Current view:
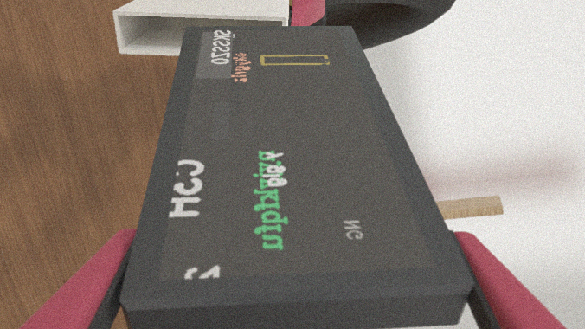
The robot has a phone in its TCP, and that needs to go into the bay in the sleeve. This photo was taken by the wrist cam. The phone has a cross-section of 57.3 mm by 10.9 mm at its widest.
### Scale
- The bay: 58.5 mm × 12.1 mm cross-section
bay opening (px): [201, 35]
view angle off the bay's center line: 16°

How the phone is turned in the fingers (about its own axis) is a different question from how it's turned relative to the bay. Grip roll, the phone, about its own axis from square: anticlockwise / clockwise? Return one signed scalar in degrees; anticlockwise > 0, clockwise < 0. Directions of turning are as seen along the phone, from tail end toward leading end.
-1

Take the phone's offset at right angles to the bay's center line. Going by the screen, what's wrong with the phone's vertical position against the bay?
It's low

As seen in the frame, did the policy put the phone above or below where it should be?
Below
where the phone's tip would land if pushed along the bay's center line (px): [270, 37]

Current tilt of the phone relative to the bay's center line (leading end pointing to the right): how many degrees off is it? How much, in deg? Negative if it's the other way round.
-5

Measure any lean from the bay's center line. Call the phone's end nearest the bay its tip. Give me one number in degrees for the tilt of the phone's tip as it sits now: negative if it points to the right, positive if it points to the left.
+5°

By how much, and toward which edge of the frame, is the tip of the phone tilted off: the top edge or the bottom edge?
10° toward the top edge

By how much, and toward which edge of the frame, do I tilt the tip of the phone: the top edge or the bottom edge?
10° toward the bottom edge
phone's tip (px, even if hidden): [270, 40]
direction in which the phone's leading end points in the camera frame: [-0.09, -0.63, 0.77]
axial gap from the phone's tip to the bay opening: 3.9 mm
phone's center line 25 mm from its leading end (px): [273, 70]
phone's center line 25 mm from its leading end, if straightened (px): [266, 57]
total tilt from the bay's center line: 11°
